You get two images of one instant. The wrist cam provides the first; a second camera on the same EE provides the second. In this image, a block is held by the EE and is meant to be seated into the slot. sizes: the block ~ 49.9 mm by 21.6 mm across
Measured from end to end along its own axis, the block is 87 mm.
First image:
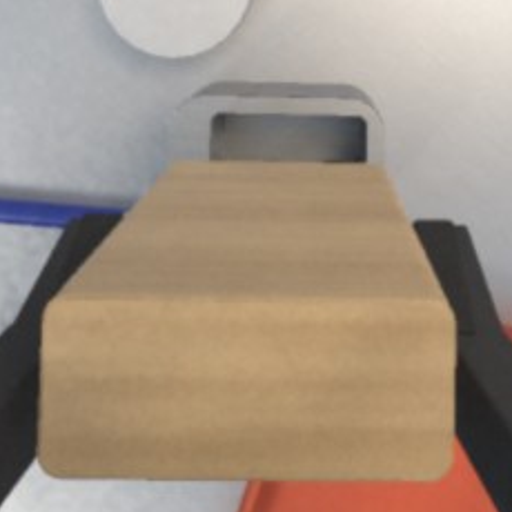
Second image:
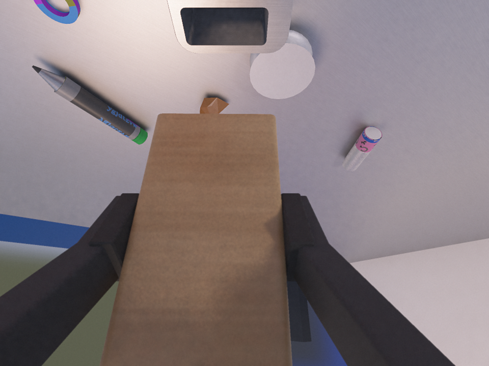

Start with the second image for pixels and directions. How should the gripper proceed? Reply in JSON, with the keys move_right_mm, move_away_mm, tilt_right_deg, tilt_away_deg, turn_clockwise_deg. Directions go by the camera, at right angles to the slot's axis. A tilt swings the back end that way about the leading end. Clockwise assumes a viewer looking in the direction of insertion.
{"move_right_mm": 0.1, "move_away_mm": 0.0, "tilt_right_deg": 0, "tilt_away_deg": 0, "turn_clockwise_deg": 0}
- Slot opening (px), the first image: [288, 149]
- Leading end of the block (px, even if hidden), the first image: [277, 210]
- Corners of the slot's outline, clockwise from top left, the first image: [210, 112], [367, 115], [366, 186], [208, 182]
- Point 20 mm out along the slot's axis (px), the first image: [286, 160]
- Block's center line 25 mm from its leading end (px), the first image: [271, 241]
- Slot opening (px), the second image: [225, 27]
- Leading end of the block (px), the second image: [218, 129]
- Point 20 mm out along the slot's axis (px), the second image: [224, 48]
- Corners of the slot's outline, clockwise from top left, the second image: [178, 7], [269, 7], [266, 45], [187, 45]
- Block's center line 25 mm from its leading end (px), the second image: [214, 178]
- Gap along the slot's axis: 79 mm
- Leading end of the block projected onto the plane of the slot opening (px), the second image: [225, 27]
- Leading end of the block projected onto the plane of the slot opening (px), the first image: [288, 149]
